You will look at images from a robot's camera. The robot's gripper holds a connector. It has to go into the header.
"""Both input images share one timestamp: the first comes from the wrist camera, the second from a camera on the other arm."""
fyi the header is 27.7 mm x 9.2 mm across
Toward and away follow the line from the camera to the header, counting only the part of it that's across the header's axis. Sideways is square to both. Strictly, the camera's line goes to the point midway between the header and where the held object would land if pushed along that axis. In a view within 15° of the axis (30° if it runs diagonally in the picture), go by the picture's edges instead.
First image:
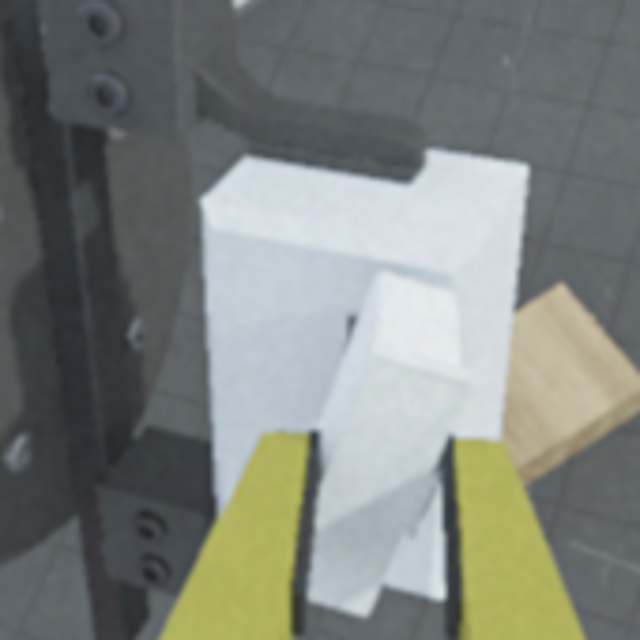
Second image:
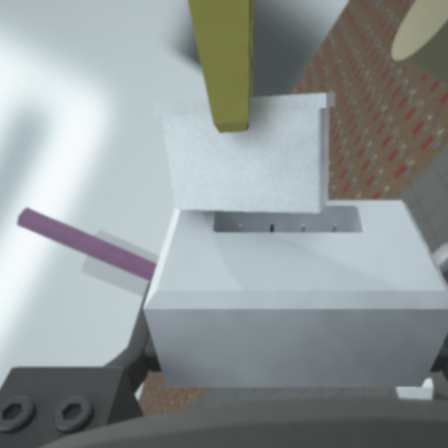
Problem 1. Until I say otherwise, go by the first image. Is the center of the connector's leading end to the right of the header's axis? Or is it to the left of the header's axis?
Left
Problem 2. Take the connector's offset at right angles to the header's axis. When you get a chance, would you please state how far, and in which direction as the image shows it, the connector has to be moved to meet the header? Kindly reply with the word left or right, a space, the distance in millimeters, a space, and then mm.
right 2.8 mm
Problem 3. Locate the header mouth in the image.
(383, 427)
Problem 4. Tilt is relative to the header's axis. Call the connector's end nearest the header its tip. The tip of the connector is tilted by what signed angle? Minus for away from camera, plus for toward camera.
-10°
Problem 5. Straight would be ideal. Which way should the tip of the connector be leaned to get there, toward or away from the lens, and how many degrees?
Toward the lens, 10°
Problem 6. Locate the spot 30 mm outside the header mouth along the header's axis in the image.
(279, 613)
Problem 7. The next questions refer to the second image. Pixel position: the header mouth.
(288, 218)
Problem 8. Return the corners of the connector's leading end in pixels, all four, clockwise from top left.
(174, 210), (195, 199), (328, 201), (320, 214)
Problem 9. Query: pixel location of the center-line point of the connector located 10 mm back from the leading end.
(247, 148)
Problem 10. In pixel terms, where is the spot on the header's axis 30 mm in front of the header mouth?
(296, 34)
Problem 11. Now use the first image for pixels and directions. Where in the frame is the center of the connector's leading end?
(374, 390)
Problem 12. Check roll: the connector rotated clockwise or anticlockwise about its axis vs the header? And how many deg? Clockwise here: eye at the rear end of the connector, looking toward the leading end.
16° clockwise
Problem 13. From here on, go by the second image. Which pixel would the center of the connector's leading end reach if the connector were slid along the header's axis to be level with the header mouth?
(251, 219)
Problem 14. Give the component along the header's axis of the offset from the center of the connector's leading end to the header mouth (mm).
2.9
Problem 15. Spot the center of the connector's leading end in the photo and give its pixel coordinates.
(251, 205)
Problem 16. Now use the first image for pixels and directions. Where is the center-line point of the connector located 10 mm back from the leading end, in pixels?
(372, 444)
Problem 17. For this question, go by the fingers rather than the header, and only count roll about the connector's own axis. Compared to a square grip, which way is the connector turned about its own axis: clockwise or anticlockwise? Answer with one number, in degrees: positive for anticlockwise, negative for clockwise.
-17
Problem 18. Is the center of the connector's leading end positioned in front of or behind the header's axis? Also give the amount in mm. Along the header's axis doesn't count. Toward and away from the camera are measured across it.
6.2 mm in front
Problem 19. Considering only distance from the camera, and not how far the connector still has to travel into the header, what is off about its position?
It is too close to the camera
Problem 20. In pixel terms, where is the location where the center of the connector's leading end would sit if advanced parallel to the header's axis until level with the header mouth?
(383, 375)
